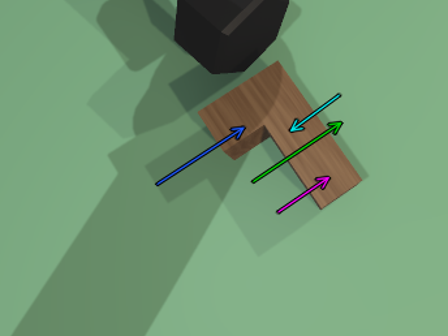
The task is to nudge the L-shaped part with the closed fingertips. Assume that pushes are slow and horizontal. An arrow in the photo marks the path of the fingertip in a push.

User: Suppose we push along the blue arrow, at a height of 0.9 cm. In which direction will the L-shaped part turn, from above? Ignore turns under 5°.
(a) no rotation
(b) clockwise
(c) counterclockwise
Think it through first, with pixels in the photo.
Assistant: The push goes from (157, 184) to (243, 128).
In the photo, it goes mostly right.
The center of mass is at (284, 135).
The push's line passes above the center of mass.
Pushing right, above the center of mass, turns it clockwise.
Answer: b
